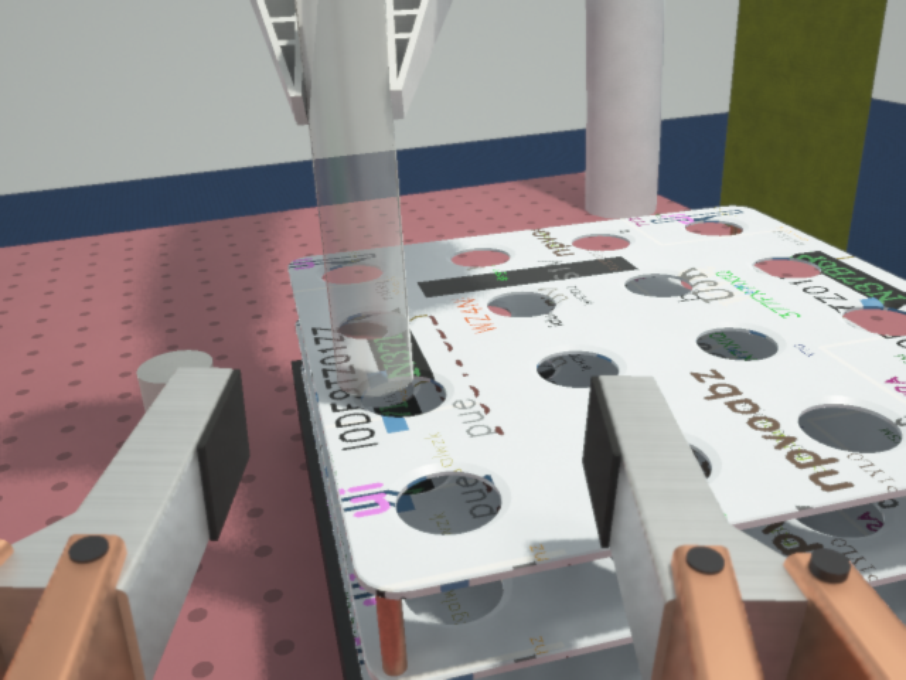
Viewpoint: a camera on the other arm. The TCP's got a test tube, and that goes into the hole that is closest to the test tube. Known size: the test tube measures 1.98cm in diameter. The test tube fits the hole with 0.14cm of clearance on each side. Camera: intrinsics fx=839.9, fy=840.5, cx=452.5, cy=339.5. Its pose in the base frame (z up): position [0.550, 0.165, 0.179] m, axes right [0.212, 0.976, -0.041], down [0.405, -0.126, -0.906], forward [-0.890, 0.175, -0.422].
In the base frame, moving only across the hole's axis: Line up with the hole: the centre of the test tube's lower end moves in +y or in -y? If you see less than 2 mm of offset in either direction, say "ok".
+y
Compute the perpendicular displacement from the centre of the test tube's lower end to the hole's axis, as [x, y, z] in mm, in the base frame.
[2.3, 6.8, 0.0]
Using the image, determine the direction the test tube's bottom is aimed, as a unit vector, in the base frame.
[0.07, 0.00, -1.00]
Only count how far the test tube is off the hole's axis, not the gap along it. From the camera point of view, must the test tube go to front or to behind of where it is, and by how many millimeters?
To front, 1.6 mm
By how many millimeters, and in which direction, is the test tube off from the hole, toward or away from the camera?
1.6 mm away from the camera
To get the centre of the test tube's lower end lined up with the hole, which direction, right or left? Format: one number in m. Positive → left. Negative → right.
-0.0070
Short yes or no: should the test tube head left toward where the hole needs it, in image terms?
No
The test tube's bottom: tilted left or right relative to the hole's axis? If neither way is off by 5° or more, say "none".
none
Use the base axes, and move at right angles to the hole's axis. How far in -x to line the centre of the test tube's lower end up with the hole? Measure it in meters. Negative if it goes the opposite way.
-0.0023
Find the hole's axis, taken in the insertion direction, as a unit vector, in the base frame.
[0.00, 0.00, -1.00]
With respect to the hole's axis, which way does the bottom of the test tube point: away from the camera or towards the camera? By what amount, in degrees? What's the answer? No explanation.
towards, 4.3°
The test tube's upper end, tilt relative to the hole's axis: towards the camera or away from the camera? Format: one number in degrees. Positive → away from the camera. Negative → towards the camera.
4.3
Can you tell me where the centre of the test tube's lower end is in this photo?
(375, 382)
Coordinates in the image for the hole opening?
(403, 392)
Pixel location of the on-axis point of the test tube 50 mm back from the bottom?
(357, 192)
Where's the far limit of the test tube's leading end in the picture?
(375, 369)
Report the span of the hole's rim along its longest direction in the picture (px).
86 px
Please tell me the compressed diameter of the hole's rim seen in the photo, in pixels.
41 px
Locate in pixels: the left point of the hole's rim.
(360, 395)
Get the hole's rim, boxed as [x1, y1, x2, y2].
[360, 372, 446, 413]
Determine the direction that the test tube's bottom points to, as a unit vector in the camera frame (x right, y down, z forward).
[0.05, 0.93, 0.35]
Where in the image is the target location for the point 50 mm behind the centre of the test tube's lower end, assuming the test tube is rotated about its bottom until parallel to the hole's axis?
(358, 195)
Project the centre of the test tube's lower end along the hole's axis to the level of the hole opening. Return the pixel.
(376, 391)
